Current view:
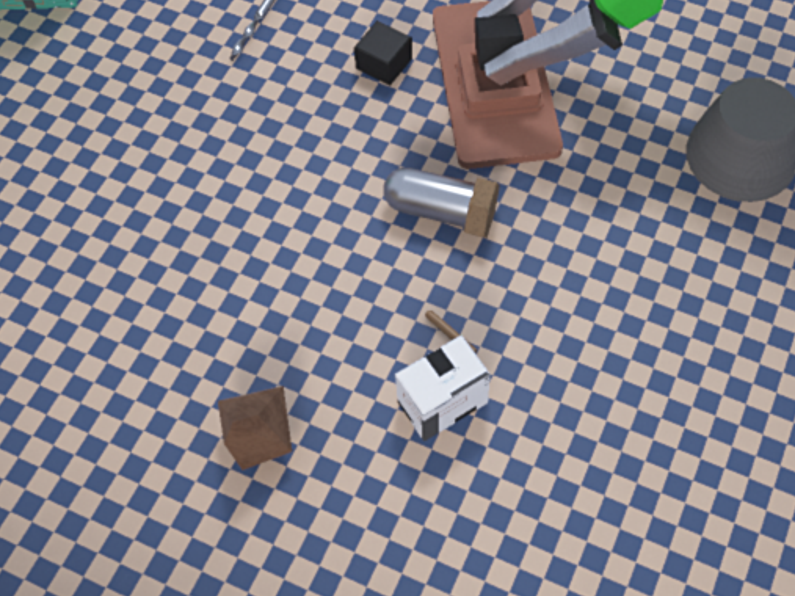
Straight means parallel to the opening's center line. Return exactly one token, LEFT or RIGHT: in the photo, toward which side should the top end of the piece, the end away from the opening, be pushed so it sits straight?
RIGHT

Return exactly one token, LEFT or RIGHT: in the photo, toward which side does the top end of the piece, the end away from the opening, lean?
LEFT

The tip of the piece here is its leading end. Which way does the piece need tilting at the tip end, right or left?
Left

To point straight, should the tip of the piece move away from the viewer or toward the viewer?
away
